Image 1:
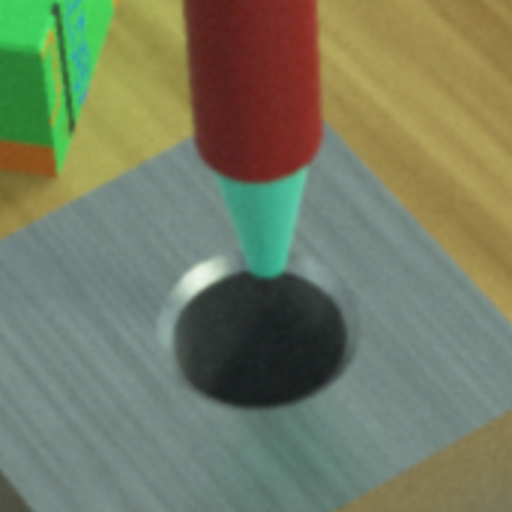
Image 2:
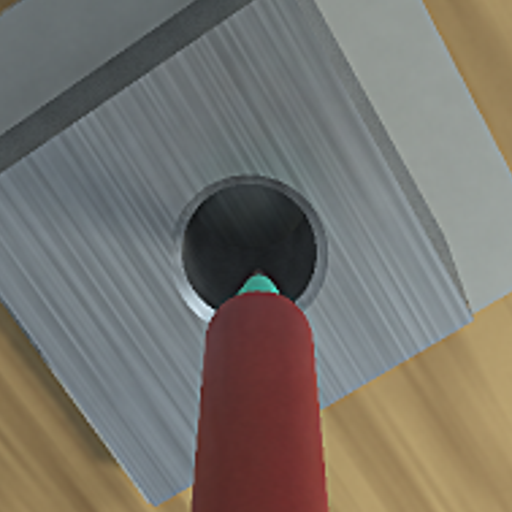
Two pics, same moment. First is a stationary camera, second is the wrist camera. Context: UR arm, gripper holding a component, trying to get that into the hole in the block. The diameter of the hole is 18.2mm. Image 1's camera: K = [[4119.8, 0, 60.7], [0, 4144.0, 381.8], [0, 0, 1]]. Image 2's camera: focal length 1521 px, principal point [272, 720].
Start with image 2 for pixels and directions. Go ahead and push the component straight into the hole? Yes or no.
Yes. It's lined up and straight, so guide it straight in.
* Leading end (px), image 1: [269, 303]
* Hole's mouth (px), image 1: [258, 329]
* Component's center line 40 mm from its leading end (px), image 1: [252, 42]
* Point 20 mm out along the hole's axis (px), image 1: [249, 204]
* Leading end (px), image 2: [258, 274]
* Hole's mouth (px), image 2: [249, 256]
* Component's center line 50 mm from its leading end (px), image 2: [259, 421]
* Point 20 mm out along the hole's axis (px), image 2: [247, 304]
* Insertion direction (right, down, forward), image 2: [0.00, -0.55, 0.84]
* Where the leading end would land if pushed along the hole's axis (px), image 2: [259, 262]
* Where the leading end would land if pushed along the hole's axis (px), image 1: [271, 334]
